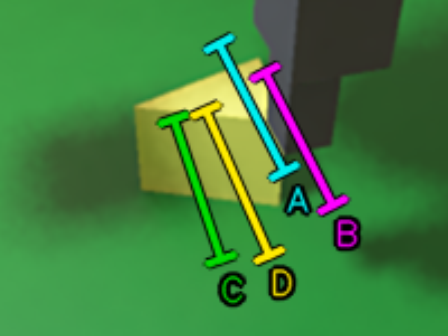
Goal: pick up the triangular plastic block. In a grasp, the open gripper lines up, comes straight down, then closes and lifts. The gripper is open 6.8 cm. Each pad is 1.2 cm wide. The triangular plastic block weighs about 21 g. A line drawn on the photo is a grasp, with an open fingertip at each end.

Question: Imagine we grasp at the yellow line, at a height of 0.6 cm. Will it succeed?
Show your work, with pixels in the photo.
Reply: Open fingertips: (205, 110) and (269, 255)
Way in: clear.
The fingers overlap it by 2.9 cm from their tips.
Width at the pads: 2.7 cm
Once gripped, the pads press on it about 25° from head-on.
Weight: about 21 g
Center of mass: (225, 138), 0.1 cm horizontally from the middle of where it's gripped
The pads can hold that.
Answer: Yes.
